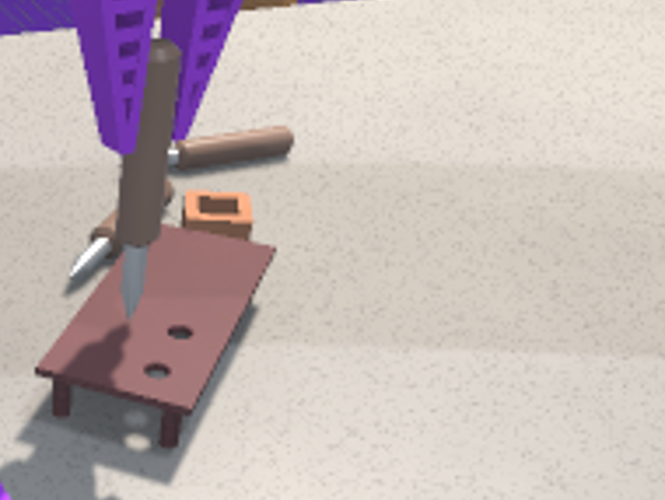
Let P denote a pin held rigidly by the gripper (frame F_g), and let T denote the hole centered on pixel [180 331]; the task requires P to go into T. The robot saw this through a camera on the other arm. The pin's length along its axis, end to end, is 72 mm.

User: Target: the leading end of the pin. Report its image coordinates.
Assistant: [129, 319]
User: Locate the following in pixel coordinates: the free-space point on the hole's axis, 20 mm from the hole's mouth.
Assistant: [190, 264]
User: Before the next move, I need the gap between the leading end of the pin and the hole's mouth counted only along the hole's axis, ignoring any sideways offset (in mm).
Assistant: 1.0 mm
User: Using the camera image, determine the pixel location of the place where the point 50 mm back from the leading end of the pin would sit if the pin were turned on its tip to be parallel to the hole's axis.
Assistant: [149, 137]
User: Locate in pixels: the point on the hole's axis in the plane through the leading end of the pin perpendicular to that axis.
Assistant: [180, 328]
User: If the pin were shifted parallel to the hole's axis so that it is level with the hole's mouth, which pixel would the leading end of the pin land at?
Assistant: [128, 322]
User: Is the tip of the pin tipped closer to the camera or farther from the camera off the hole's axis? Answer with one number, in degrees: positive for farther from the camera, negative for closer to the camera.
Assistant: 1
